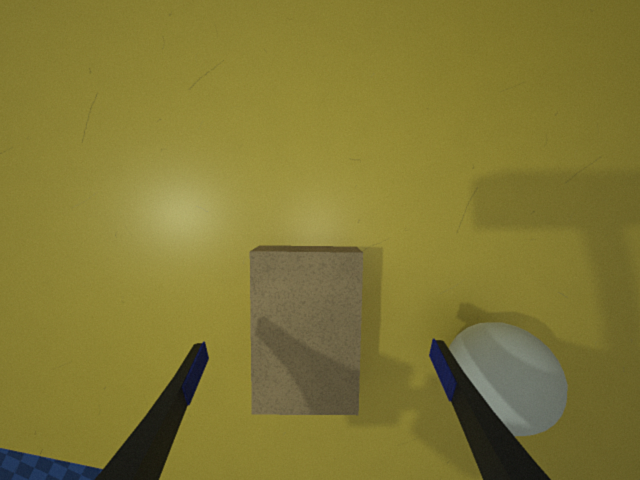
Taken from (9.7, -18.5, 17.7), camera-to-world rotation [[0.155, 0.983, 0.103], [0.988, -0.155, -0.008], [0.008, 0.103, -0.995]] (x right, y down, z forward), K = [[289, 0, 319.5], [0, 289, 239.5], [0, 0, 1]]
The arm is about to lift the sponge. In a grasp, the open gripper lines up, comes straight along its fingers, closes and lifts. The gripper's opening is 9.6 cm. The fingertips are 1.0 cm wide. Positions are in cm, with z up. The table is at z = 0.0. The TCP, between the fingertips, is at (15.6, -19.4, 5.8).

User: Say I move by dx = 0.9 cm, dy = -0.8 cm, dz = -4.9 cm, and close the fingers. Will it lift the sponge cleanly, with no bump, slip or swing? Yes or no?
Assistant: Yes

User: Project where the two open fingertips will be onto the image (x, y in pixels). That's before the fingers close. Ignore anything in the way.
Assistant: (227, 326) and (386, 324)
